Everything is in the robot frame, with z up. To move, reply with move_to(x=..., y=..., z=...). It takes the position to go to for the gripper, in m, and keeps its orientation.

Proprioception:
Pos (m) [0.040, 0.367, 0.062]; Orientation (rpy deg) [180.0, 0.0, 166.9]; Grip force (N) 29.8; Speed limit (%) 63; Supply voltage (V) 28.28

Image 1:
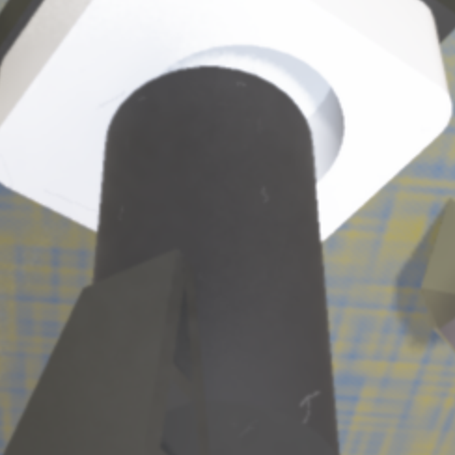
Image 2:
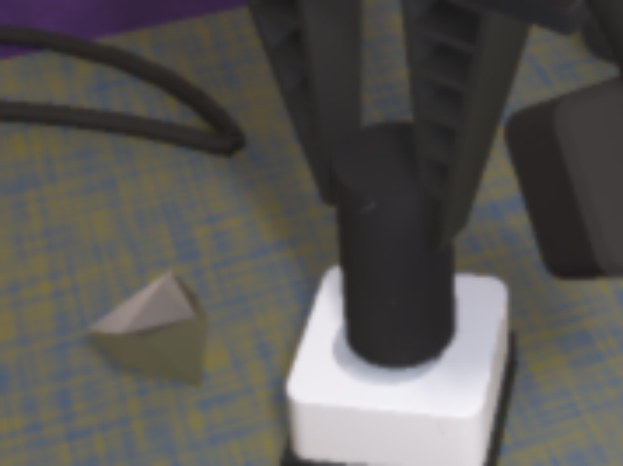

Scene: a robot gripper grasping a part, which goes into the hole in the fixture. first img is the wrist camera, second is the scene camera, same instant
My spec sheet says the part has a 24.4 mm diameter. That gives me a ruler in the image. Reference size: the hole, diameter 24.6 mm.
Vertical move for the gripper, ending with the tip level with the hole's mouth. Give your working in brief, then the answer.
Now at [0.040, 0.367, 0.062]
Move by [0.000, 0.000, -0.001]
x: 0.040 + 0.000 = 0.040
y: 0.367 + 0.000 = 0.367
z: 0.062 - 0.001 = 0.061
Answer: move_to(x=0.040, y=0.367, z=0.061)
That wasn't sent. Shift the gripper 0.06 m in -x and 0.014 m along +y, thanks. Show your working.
Now at [0.040, 0.367, 0.062]
Move by [-0.060, 0.014, 0.000]
x: 0.040 - 0.060 = -0.020
y: 0.367 + 0.014 = 0.381
z: 0.062 + 0.000 = 0.062
Answer: move_to(x=-0.020, y=0.381, z=0.062)
